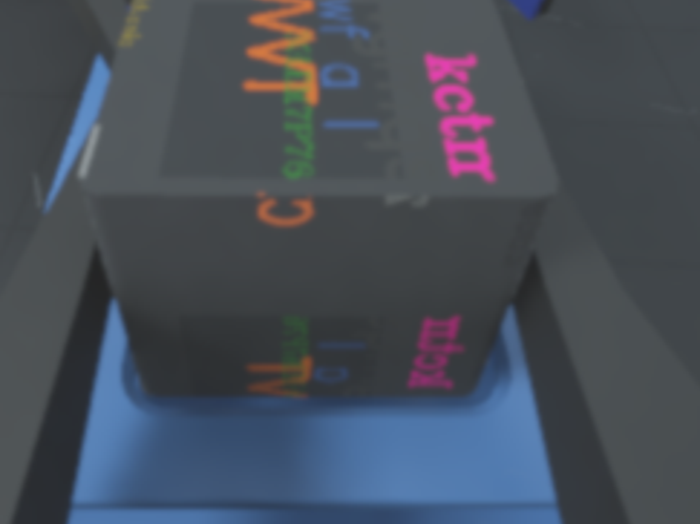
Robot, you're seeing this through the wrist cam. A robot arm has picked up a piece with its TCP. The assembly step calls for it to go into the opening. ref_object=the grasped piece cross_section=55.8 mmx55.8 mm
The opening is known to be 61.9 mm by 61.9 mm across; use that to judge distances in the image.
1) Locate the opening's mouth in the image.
(314, 237)
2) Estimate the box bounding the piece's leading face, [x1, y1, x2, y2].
[135, 134, 482, 397]
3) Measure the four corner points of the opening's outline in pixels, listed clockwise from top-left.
(178, 121), (444, 122), (507, 403), (126, 403)
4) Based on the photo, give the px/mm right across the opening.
5.1
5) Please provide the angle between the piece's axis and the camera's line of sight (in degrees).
33.4
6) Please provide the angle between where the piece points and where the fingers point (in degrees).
90.0
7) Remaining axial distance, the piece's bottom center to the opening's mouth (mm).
1.9 mm
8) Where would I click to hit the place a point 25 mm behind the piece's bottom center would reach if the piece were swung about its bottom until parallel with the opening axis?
(310, 159)
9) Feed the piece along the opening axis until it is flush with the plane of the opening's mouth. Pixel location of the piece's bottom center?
(307, 250)
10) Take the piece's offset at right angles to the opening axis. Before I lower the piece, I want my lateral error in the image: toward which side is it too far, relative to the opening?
The left.
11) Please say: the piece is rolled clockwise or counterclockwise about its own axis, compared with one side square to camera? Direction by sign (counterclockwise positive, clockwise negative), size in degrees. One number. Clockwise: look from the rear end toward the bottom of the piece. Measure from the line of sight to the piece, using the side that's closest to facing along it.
+2.5
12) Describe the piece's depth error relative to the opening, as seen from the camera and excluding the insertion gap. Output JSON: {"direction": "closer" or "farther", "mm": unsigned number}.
{"direction": "closer", "mm": 3.0}
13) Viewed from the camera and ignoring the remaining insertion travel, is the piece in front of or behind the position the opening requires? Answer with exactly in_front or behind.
in_front
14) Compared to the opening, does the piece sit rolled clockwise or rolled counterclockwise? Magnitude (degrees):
0.0°
